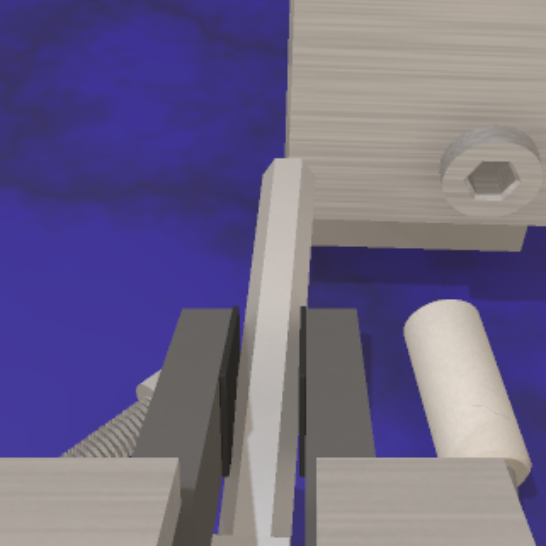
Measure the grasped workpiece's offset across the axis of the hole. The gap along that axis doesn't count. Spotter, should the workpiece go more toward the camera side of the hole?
No

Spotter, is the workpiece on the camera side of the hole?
Yes

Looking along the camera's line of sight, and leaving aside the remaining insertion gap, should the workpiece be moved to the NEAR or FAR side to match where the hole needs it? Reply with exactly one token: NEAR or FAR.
FAR

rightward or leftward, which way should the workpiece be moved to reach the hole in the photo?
rightward

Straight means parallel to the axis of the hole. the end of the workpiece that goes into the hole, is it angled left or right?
right
